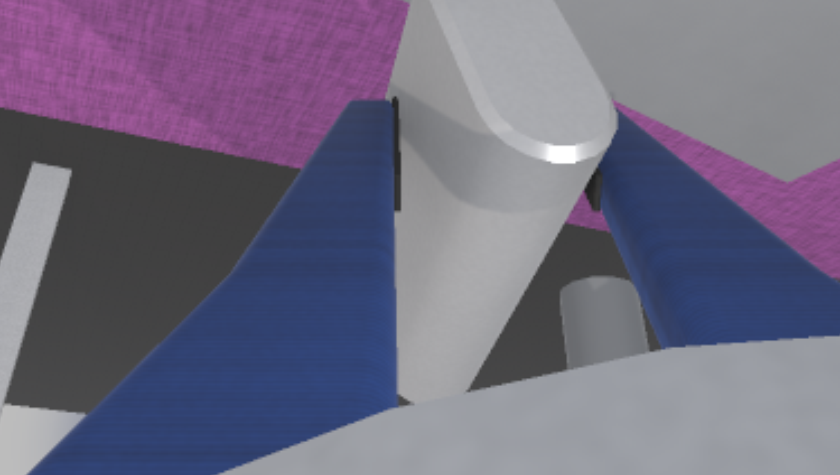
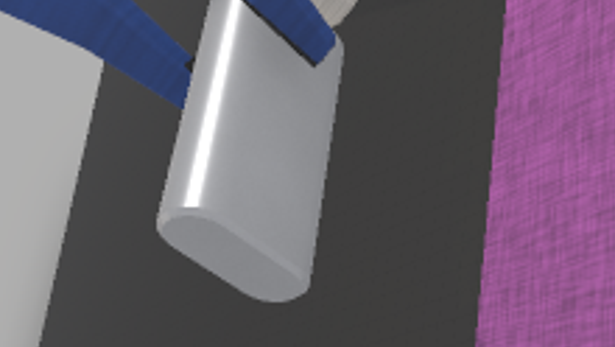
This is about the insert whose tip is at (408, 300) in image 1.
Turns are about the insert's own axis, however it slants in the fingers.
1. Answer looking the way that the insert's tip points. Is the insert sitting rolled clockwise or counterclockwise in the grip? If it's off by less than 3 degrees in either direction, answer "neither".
counterclockwise
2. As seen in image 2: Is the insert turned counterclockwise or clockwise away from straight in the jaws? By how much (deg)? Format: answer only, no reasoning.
clockwise, 16 degrees
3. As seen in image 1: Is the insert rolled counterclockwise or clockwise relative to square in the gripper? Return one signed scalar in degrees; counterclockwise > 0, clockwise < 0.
16
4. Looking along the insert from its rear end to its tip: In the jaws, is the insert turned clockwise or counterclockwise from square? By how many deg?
counterclockwise, 16 degrees
